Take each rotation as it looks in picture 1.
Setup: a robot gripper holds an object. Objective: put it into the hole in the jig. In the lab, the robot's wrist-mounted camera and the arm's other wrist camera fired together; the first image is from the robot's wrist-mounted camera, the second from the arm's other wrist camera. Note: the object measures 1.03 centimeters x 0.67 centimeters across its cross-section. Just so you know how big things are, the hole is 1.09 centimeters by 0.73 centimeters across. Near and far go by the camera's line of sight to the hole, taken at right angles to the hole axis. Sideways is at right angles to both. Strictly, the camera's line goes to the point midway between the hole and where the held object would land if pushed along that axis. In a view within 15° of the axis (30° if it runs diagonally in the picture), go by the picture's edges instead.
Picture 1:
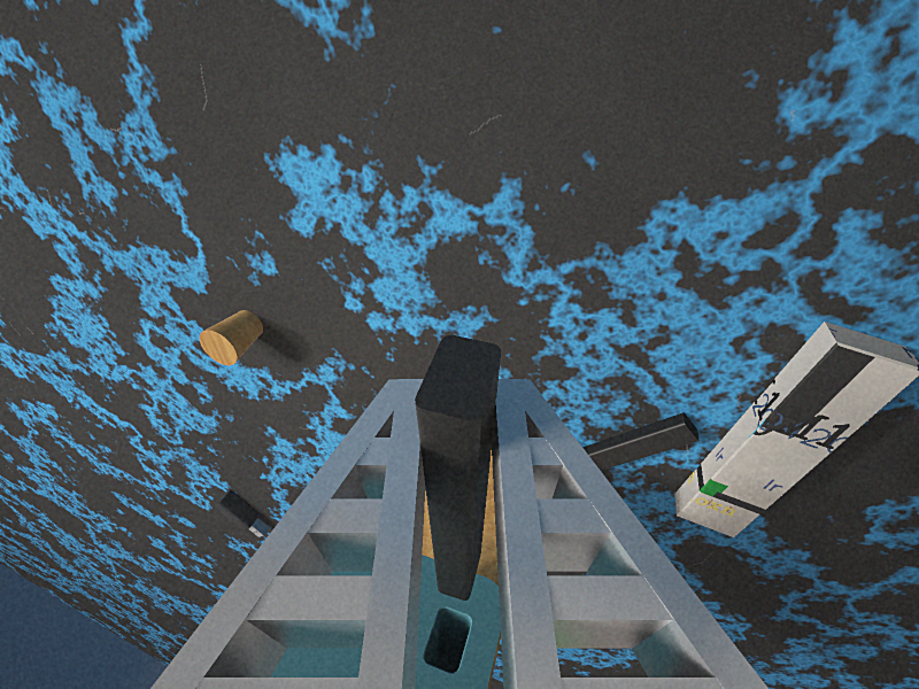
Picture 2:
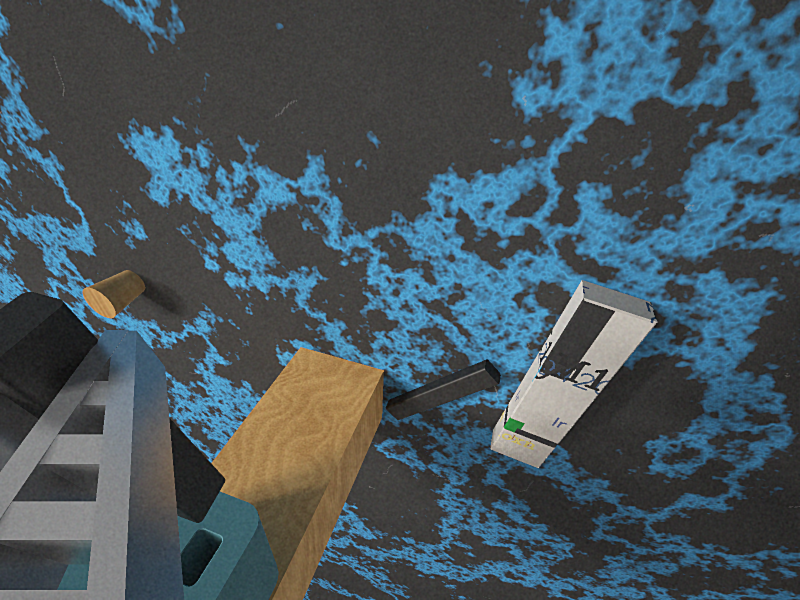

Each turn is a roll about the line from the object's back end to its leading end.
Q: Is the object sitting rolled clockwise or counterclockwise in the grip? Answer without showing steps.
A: Clockwise
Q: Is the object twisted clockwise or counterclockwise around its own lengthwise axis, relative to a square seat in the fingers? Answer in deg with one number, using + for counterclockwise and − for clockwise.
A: -17
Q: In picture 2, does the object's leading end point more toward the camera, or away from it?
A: Away
